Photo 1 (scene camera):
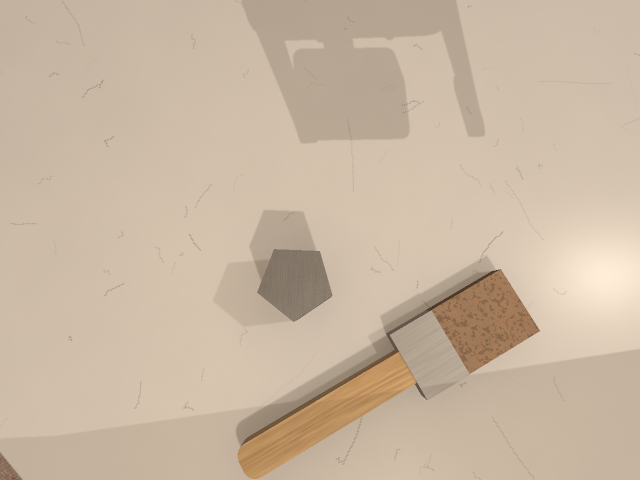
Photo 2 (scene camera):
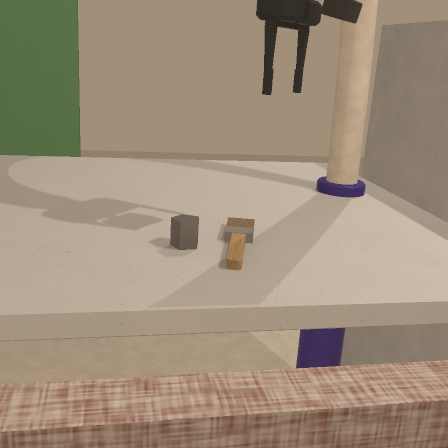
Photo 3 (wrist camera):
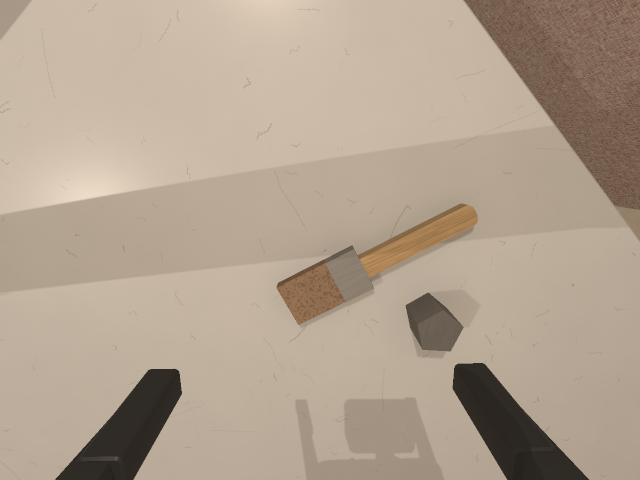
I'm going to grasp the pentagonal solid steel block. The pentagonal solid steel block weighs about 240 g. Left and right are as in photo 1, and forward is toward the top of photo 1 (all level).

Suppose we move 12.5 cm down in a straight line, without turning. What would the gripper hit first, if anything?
Nothing
